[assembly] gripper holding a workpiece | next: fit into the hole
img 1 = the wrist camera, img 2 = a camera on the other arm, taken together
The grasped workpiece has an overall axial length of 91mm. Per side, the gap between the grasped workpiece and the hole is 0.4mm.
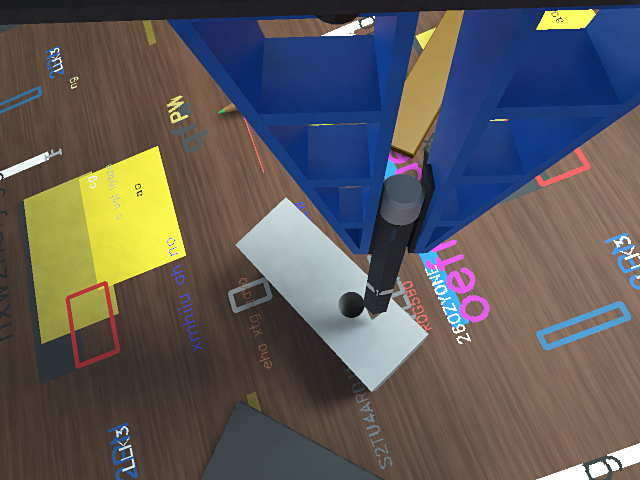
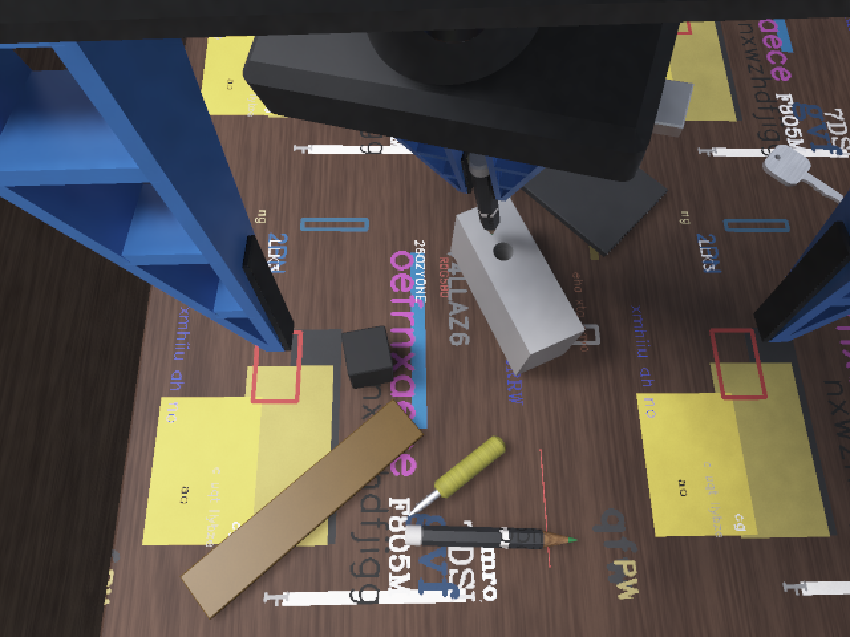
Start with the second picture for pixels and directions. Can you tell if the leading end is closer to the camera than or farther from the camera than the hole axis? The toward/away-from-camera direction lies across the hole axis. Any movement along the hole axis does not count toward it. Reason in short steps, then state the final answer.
Leading end at (492, 233), hole at (503, 251)
Gap along the axis ≈ 3.3 mm
Pushed straight in, it lands at (491, 236)
Its miss has a component of 10.7 px farther from the camera
Scale that way ≈ 1.62 px/mm
Offset = 10.7 / 1.62 = 6.6 mm
So: Farther

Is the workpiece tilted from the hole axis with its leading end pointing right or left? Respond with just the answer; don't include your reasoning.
Right

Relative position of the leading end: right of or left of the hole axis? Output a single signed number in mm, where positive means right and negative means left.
-8.7

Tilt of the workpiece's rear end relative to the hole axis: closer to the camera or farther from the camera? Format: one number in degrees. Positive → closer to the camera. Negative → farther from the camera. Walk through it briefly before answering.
Leading end at (492, 233)
50 mm back along its center line: (486, 197)
If it were straight, that would be at (507, 182)
The difference has a component of 18.4 px closer to the camera
At about 1.85 px/mm, that's 18.4 / 1.85 = 9.9 mm
Its rear end leans asin(9.9 / 50) = 11° that way, so its leading end points farther from the camera
So: 11
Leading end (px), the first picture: (372, 318)
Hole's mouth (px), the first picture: (351, 304)
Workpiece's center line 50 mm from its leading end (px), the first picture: (385, 265)
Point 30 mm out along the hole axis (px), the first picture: (343, 291)
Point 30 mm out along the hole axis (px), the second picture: (512, 224)
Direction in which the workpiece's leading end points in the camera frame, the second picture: [0.17, 0.18, 0.97]
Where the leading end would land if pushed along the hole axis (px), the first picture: (372, 319)

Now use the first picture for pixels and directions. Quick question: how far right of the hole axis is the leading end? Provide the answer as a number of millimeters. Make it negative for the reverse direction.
8.8

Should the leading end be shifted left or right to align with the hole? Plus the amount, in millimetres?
Left, 8.8 mm
